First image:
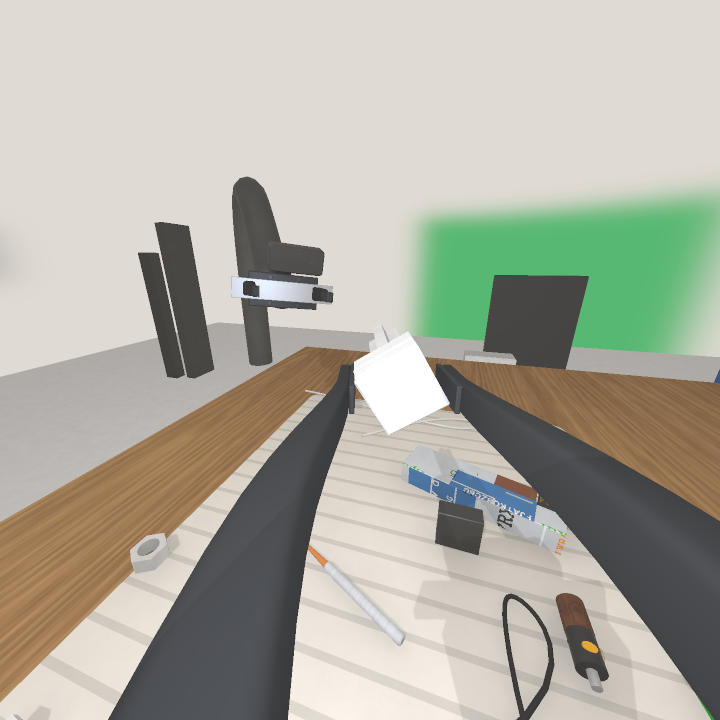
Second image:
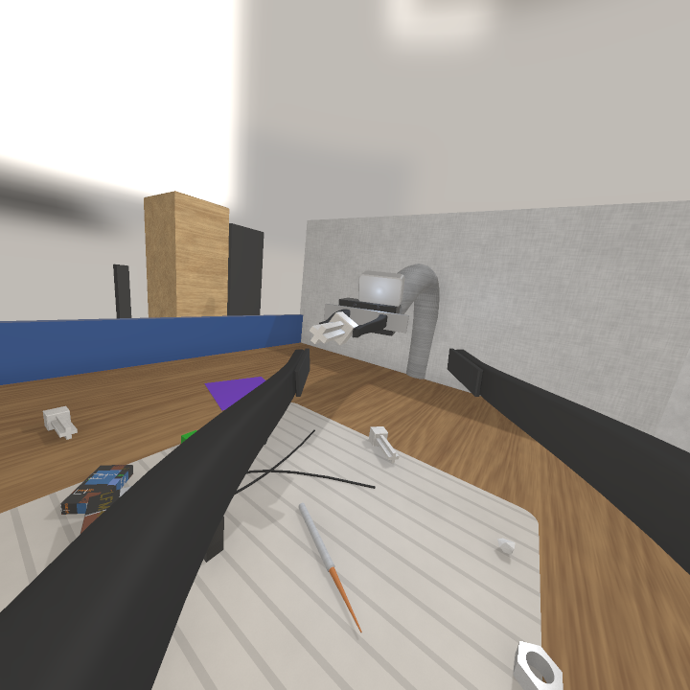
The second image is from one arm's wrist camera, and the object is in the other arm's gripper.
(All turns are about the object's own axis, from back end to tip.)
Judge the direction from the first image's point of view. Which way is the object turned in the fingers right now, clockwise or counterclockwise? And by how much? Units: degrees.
counterclockwise, 31°
